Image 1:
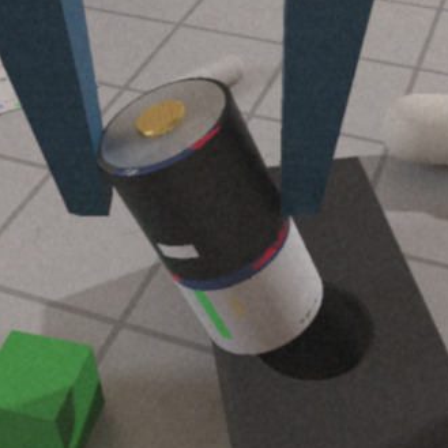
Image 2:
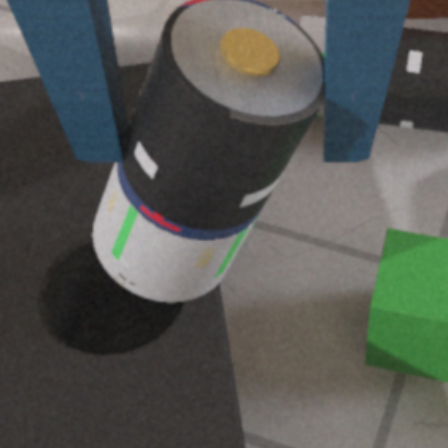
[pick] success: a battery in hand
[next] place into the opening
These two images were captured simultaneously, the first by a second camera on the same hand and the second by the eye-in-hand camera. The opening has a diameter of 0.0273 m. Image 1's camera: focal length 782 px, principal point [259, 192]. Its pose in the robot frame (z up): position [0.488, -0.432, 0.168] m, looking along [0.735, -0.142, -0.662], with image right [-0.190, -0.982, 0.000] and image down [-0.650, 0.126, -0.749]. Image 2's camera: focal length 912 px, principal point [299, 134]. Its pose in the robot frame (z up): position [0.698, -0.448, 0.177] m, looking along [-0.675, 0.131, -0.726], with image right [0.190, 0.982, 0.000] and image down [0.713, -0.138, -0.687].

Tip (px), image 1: [264, 304]
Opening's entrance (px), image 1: [309, 327]
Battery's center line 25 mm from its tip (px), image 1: [218, 222]
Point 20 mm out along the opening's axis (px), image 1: [313, 265]
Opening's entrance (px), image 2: [114, 289]
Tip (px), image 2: [163, 240]
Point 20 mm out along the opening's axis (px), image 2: [98, 224]
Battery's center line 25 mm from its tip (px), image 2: [201, 158]
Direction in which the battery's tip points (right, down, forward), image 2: [-0.36, 0.63, 0.69]
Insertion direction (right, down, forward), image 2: [0.00, 0.69, 0.73]
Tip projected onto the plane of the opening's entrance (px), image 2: [169, 276]
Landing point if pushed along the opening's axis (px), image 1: [263, 337]

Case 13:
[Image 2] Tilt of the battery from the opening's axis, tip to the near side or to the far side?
Far side

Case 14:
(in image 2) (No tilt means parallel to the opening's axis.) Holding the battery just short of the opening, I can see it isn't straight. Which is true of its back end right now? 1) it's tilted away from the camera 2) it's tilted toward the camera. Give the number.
2

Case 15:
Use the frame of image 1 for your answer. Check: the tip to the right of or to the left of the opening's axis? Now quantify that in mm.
10.0 mm left

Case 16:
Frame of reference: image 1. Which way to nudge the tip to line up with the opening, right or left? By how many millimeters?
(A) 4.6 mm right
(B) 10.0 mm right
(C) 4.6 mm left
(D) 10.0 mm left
B
